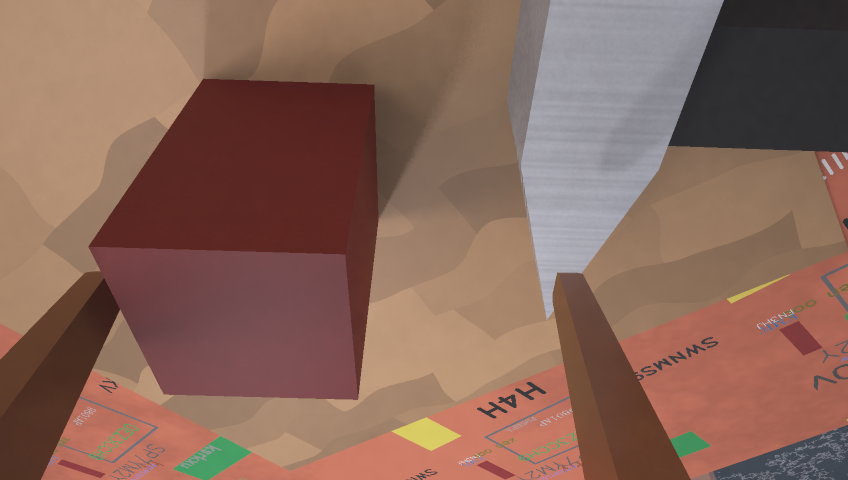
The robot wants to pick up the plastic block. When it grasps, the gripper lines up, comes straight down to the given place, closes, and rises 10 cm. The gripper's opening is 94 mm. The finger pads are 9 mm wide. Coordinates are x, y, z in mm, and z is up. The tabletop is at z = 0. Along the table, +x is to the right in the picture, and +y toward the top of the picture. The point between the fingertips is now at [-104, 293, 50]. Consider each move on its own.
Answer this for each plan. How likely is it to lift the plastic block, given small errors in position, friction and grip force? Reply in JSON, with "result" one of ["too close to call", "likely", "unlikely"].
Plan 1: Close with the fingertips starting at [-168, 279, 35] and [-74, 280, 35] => {"result": "likely"}
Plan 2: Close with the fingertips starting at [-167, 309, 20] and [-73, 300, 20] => {"result": "likely"}
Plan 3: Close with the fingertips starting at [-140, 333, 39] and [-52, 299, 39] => {"result": "unlikely"}
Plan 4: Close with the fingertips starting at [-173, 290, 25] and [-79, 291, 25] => {"result": "likely"}
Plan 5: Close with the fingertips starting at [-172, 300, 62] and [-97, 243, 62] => {"result": "unlikely"}
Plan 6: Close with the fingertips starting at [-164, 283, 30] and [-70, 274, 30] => {"result": "likely"}
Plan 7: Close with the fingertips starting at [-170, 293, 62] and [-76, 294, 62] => {"result": "too close to call"}
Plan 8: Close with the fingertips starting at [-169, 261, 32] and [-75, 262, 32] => {"result": "unlikely"}
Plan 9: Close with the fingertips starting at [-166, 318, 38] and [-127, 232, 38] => {"result": "unlikely"}
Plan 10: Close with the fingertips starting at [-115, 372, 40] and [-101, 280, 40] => {"result": "unlikely"}
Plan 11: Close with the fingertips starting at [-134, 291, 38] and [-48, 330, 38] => {"result": "unlikely"}
